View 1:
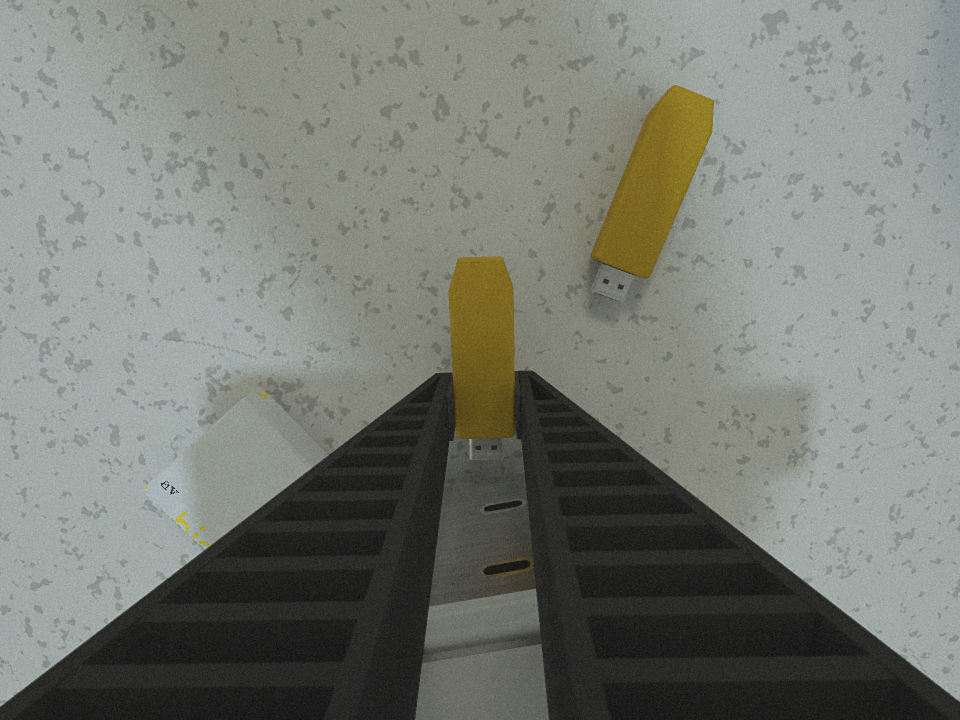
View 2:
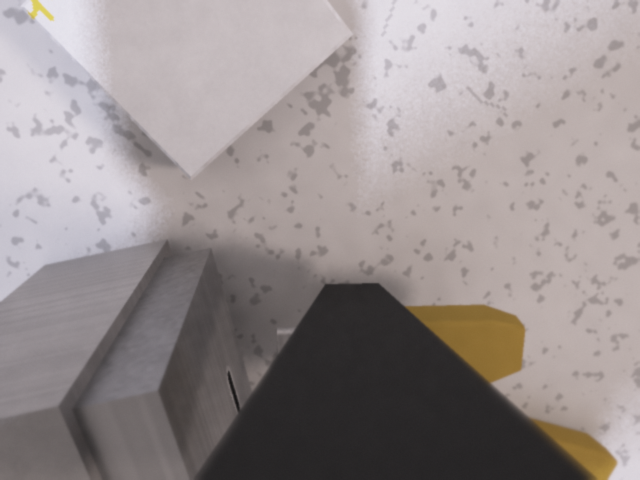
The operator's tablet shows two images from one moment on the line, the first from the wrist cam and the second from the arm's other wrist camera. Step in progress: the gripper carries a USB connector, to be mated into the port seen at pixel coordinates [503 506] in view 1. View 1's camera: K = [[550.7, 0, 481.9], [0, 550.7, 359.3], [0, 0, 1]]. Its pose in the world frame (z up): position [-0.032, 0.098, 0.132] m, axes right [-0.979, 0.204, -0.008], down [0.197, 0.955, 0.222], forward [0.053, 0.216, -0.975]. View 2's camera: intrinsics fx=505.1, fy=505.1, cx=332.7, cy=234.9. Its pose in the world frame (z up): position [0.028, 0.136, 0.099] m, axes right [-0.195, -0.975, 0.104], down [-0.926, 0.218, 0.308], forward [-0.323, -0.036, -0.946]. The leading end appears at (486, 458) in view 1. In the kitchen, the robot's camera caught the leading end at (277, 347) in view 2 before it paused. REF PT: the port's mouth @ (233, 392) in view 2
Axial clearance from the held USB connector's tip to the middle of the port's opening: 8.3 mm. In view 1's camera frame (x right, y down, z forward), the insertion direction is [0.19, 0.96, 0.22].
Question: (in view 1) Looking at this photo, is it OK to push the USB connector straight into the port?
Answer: No. Swing the USB connector's rear end 9° left and 7° away from the camera, pivoting on its leading end. Shift the USB connector 1 mm right and 9 mm towards the camera. Then push it straight in.

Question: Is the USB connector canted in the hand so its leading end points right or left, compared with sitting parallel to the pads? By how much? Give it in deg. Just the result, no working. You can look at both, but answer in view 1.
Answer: 0°
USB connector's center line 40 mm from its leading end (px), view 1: (481, 288)
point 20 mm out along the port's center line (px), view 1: (485, 421)
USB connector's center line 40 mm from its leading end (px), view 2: (486, 343)
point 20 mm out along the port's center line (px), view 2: (344, 367)
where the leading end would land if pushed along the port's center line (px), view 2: (234, 357)
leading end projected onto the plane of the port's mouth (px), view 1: (493, 490)
